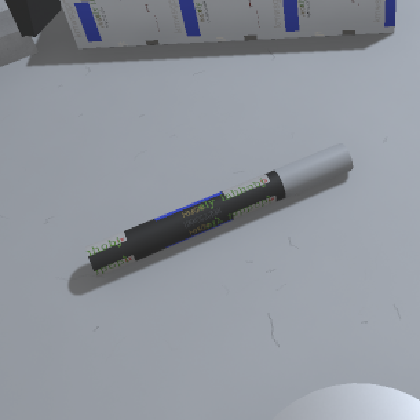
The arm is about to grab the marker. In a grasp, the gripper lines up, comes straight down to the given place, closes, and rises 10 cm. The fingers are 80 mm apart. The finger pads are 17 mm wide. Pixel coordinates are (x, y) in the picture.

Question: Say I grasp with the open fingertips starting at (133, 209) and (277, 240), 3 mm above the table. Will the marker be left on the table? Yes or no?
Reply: No
